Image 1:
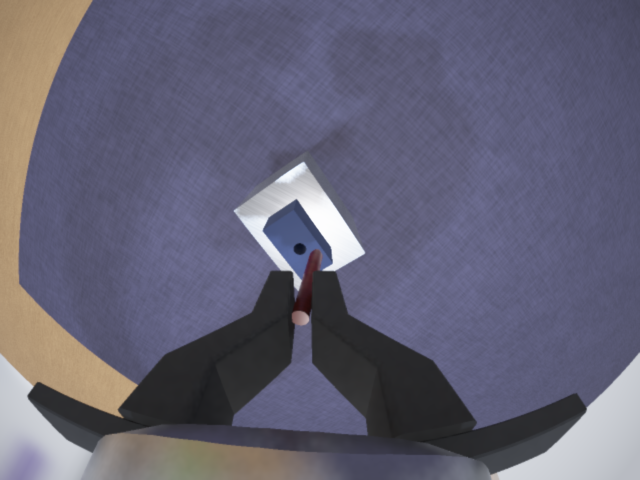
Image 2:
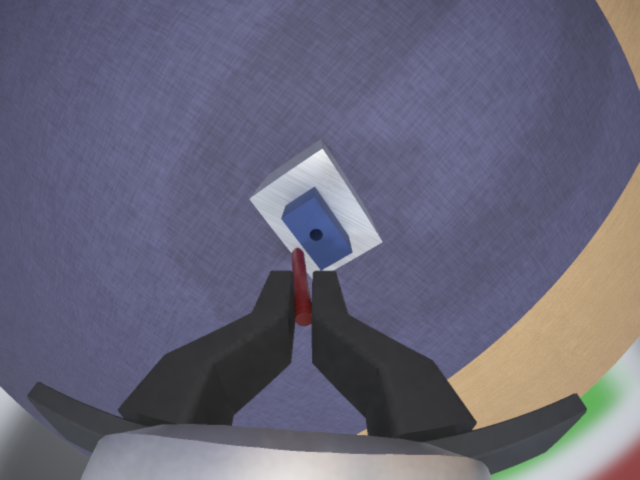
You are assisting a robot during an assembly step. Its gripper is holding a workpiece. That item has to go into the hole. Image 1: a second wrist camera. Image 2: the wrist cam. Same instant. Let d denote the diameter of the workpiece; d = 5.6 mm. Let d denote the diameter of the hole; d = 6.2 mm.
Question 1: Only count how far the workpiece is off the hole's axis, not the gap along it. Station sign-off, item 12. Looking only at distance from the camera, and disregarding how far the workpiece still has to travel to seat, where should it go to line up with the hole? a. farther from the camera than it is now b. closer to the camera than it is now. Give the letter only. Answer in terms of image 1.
a

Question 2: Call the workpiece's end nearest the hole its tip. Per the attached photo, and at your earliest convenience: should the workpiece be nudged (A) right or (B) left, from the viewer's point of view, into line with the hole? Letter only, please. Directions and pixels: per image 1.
B

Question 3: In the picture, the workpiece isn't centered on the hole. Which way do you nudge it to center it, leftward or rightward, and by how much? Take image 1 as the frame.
Leftward, 7.9 mm

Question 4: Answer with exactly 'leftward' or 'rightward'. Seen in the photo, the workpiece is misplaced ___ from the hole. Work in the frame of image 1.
rightward

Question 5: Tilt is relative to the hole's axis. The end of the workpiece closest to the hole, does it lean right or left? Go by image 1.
It leans right.

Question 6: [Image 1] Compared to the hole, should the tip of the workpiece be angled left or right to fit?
Left.
